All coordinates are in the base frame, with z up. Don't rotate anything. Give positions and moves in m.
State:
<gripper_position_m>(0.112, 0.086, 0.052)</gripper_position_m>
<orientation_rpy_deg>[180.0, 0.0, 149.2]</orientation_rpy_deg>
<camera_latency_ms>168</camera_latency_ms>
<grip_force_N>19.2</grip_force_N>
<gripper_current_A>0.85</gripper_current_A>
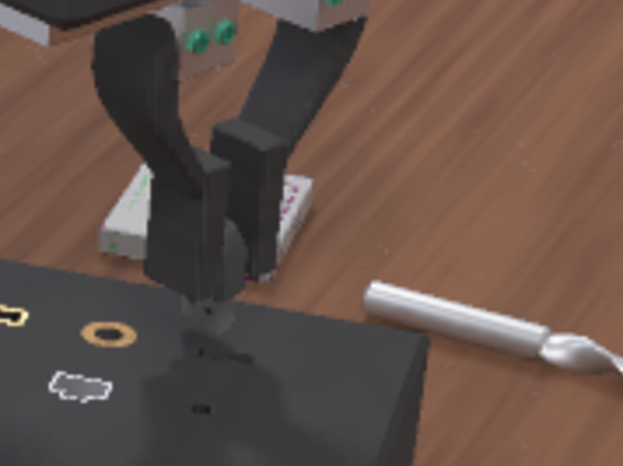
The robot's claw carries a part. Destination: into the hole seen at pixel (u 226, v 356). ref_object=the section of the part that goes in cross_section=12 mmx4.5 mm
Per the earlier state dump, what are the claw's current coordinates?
(0.112, 0.086, 0.052)

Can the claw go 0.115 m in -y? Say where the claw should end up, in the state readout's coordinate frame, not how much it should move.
(0.112, -0.029, 0.052)
